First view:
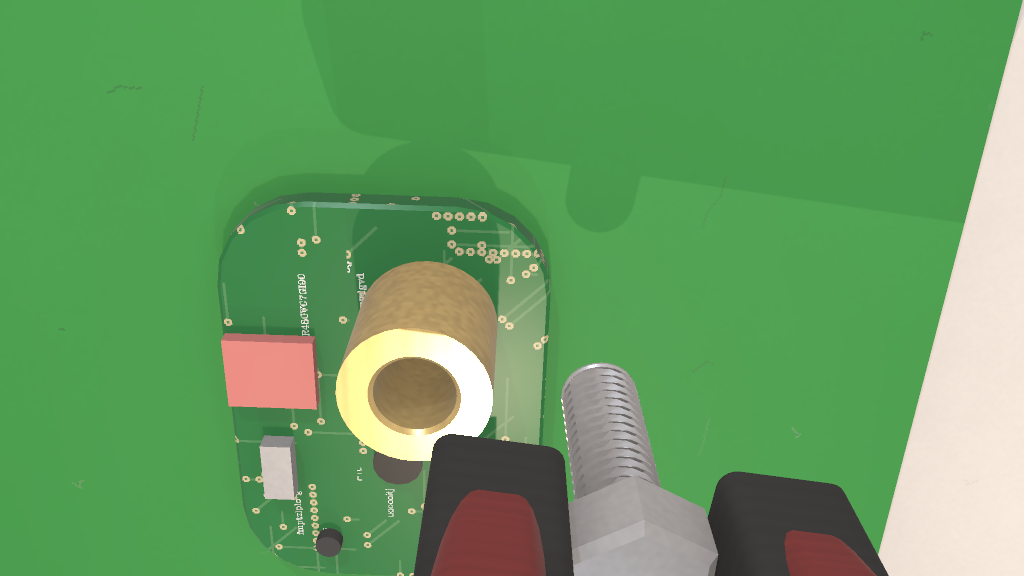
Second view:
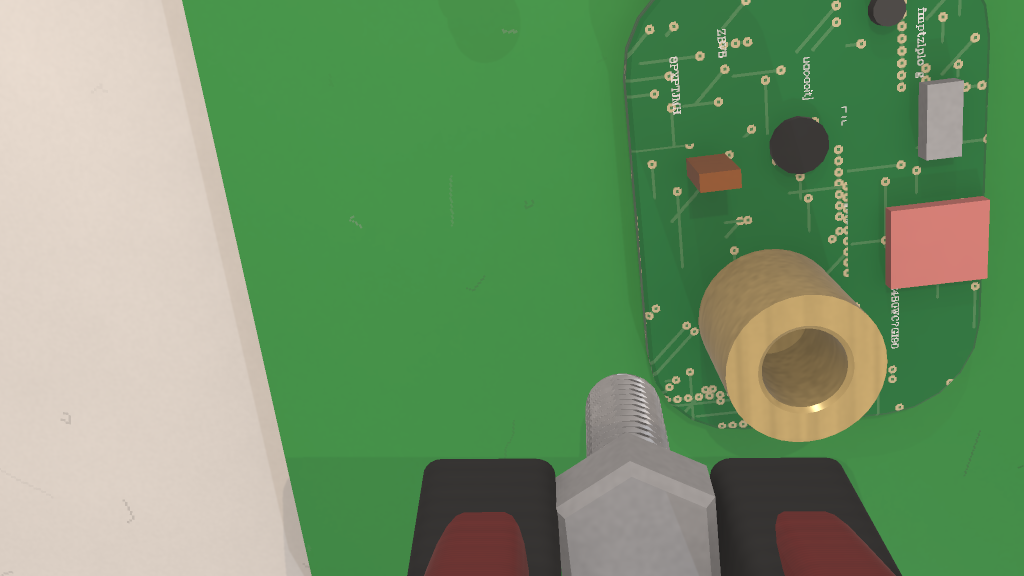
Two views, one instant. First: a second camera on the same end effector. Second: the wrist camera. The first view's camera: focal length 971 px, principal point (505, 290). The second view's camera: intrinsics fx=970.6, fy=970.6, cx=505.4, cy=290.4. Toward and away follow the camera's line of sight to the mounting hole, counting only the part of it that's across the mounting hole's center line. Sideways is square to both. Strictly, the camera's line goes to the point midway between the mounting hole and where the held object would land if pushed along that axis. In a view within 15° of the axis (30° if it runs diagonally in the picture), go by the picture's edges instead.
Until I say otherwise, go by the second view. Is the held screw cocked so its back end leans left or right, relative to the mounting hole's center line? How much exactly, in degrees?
2° left
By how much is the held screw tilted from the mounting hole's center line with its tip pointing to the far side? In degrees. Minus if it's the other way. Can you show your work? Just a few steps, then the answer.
Tip at (622, 406)
20 mm back along its center line: (633, 500)
If it were straight, that would be at (645, 509)
The difference has a component of 12.7 px to the near side
At about 10.31 px/mm, that's 12.7 / 10.31 = 1.2 mm
Its back end leans asin(1.2 / 20) = 3° that way, so its tip points to the far side
=> +3
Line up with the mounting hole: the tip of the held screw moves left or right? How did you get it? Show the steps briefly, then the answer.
Tip at (622, 406), mounting hole at (806, 370)
Gap along the axis ≈ 0.4 mm
Pushed straight in, it lands at (622, 405)
Its miss has a component of 182.3 px left
Scale that way ≈ 9.67 px/mm
Offset = 182.3 / 9.67 = 18.9 mm
=> Right
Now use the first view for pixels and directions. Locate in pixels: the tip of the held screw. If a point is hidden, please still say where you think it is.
(598, 392)
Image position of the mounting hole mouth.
(414, 397)
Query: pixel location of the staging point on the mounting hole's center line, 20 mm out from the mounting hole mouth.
(390, 522)
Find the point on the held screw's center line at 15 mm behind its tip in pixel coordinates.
(616, 488)
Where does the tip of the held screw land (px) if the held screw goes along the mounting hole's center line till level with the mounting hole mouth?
(598, 390)
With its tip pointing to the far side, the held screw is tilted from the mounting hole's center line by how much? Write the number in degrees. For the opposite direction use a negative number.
-3
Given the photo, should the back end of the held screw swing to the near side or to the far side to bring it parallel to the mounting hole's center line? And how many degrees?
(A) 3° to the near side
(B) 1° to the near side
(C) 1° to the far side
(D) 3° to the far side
A
